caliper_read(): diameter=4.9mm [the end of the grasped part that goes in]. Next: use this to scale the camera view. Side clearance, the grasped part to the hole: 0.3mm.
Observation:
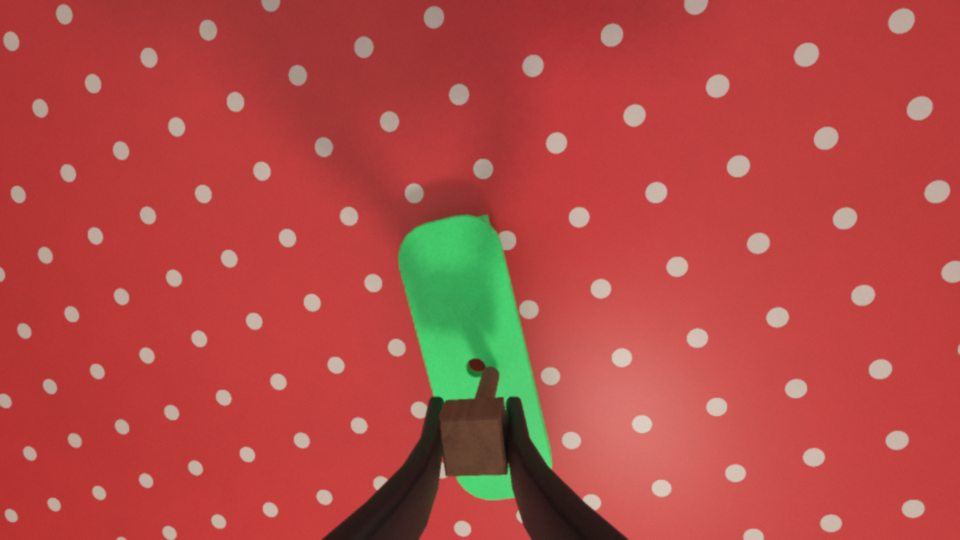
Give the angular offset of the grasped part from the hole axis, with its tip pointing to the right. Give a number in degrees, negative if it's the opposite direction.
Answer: 0
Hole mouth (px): (475, 367)
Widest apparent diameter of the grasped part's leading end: 18 px
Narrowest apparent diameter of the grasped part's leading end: 16 px
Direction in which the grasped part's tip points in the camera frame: [0.14, -0.16, 0.98]
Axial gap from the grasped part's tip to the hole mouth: 2.7 mm
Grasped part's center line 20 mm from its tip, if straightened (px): (482, 408)
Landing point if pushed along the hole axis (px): (491, 370)
